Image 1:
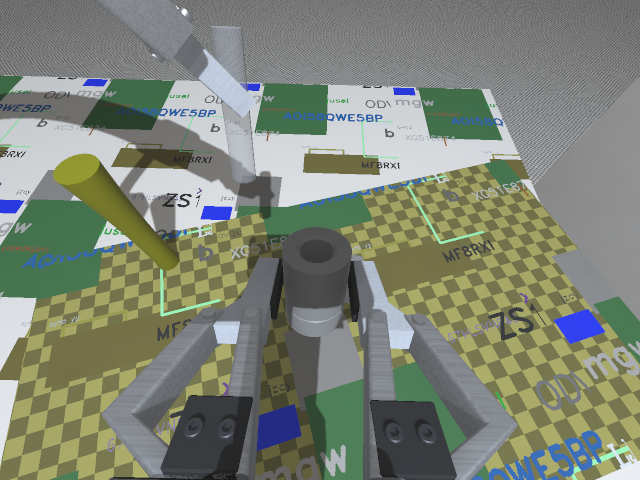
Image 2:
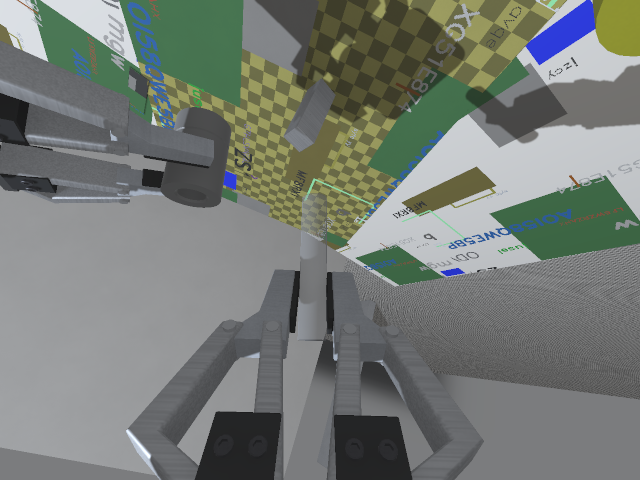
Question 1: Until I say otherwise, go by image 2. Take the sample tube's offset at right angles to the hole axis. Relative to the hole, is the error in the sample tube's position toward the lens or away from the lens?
Toward the lens
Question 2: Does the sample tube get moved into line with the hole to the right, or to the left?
left
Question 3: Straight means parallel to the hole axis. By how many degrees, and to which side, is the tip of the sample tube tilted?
2° to the left
